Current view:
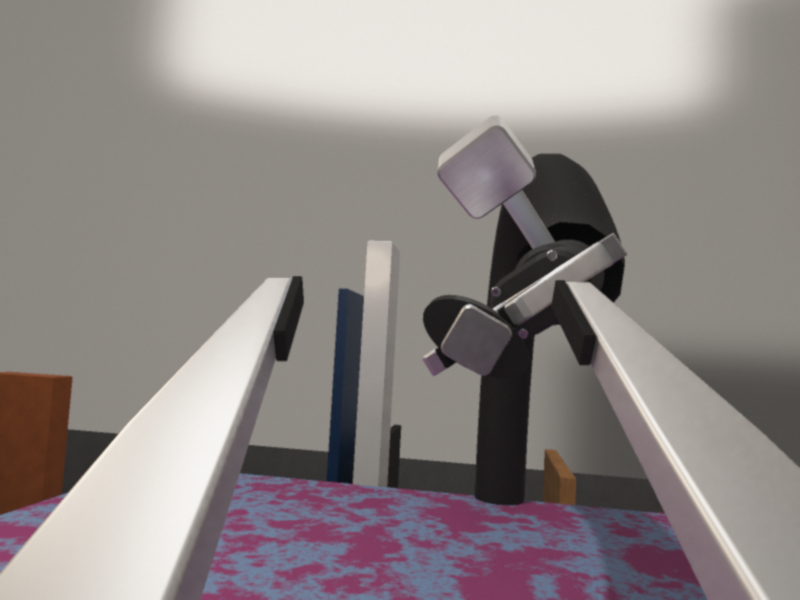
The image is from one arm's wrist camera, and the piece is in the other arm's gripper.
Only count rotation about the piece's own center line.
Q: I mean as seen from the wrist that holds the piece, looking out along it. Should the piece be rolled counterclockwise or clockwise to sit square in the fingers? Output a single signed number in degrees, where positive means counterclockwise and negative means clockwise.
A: 25
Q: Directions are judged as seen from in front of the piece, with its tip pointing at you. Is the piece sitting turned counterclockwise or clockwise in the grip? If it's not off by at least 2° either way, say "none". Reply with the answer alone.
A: Counterclockwise
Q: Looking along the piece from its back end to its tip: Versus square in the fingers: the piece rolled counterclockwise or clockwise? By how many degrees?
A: Clockwise, 25°
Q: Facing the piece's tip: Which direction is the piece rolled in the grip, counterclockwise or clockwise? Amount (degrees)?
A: Counterclockwise, 25°
